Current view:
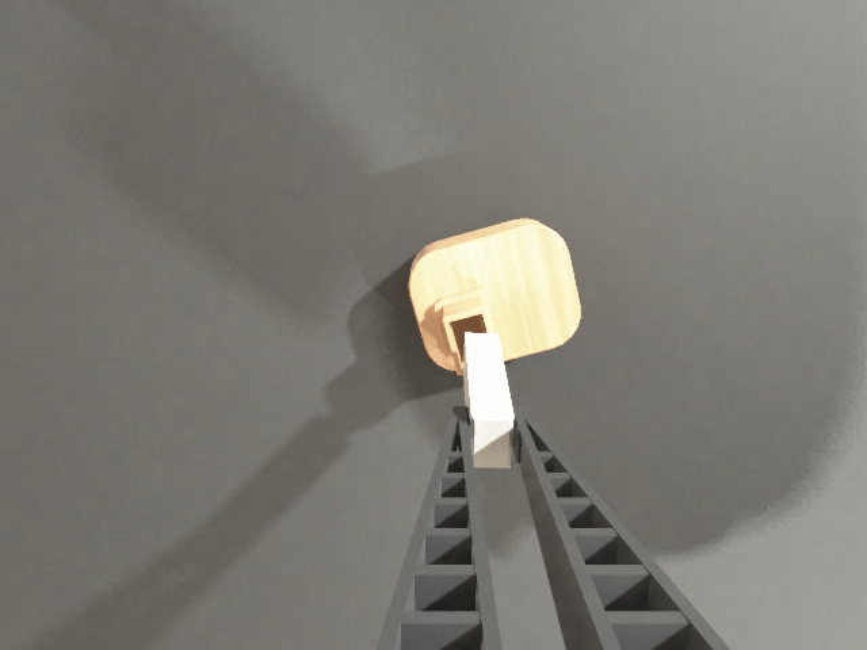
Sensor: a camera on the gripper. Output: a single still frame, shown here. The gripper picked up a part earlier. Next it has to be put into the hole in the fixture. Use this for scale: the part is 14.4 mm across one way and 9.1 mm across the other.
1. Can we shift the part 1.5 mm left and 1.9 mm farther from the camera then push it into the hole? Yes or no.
No. That move goes the wrong way. Tilt the part's back end 3 degrees right and 11 degrees closer to the camera, pivoting on its tip. Twist it 16 degrees counterclockwise, as seen from its back end. Shift the part 1.5 mm left and 1.9 mm closer to the camera. Then guide it straight in.
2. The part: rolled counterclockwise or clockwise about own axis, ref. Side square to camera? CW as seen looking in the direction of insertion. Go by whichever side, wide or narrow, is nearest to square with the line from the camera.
clockwise
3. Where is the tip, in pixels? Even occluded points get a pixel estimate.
[480, 354]
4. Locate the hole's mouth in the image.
[472, 342]
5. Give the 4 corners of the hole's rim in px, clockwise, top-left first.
[448, 322], [482, 313], [495, 361], [462, 370]
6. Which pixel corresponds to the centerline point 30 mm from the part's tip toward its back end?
[488, 419]
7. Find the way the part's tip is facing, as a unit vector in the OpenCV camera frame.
[0.01, -0.46, 0.89]
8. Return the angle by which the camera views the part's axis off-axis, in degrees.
30 degrees
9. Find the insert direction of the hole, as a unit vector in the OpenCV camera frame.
[0.00, -0.28, 0.96]
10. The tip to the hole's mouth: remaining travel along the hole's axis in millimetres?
6.1 mm
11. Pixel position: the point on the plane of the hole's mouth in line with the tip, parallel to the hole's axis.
[478, 347]
